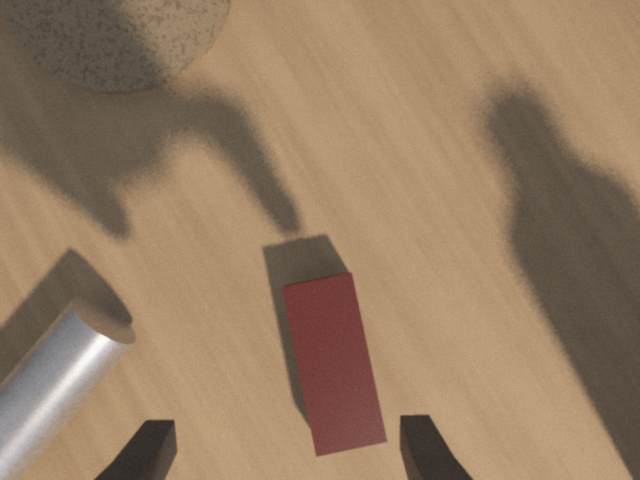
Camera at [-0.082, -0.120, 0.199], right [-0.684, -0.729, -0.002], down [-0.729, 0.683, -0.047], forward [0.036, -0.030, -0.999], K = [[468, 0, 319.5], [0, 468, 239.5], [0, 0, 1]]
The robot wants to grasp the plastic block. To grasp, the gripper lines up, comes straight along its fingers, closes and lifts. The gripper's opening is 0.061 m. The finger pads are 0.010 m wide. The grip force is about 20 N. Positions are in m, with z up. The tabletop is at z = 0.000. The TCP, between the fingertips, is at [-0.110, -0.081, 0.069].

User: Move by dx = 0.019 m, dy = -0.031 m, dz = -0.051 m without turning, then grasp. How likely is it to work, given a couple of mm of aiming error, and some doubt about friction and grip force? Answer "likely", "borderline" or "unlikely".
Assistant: borderline
